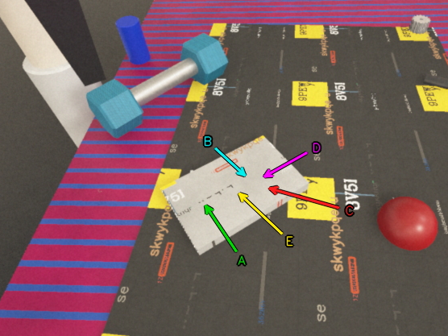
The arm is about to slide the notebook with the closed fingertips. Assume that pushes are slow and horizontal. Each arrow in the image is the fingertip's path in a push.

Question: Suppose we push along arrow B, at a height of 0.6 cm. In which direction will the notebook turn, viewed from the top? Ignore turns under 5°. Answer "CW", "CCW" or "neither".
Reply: CW
